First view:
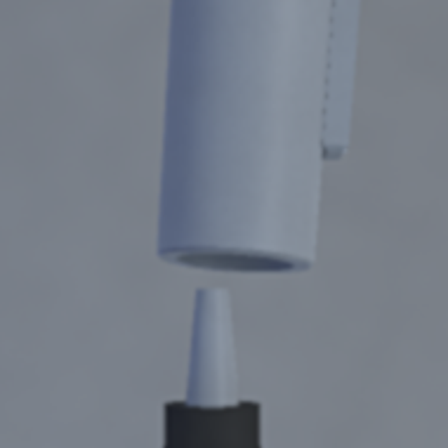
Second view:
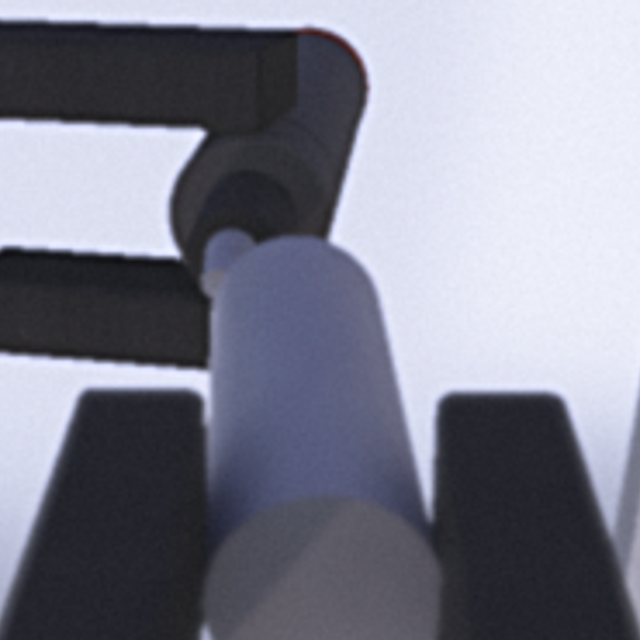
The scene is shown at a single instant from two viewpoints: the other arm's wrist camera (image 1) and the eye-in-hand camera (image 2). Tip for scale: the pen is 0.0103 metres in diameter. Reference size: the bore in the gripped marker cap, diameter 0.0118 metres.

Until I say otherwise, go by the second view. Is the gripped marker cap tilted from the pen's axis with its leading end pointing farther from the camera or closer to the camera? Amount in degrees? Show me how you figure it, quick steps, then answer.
Leading end at [296, 317]
50 mm back along its center line: [321, 579]
If it were straight, that would be at [234, 532]
The difference has a component of 16.5 px farther from the camera
At about 13.83 px/mm, that's 16.5 / 13.83 = 1.2 mm
Its tail end leans asin(1.2 / 50) = 1° that way, so its leading end points closer to the camera
Final answer: Closer, 1°
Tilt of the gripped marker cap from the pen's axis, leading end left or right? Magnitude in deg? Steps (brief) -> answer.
Leading end at [296, 317]
50 mm back along its center line: [321, 579]
If it were straight, that would be at [234, 532]
The difference has a component of 98.8 px right
At about 15.15 px/mm, that's 98.8 / 15.15 = 6.5 mm
Its tail end leans asin(6.5 / 50) = 7° that way, so its leading end points left
Final answer: Left, 7°
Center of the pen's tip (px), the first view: [212, 288]
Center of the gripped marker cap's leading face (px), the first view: [234, 262]
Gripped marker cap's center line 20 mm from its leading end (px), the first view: [249, 47]
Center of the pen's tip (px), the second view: [218, 284]
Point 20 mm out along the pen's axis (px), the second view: [189, 348]
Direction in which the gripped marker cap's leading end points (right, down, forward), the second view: [-0.01, -0.43, 0.90]
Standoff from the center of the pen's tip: 2.4 mm
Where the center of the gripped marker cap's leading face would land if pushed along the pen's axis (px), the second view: [298, 309]
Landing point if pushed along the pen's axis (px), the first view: [234, 288]
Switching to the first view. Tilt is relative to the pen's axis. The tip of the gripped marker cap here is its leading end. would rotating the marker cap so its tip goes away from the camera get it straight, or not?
yes
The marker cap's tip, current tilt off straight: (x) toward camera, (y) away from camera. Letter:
x
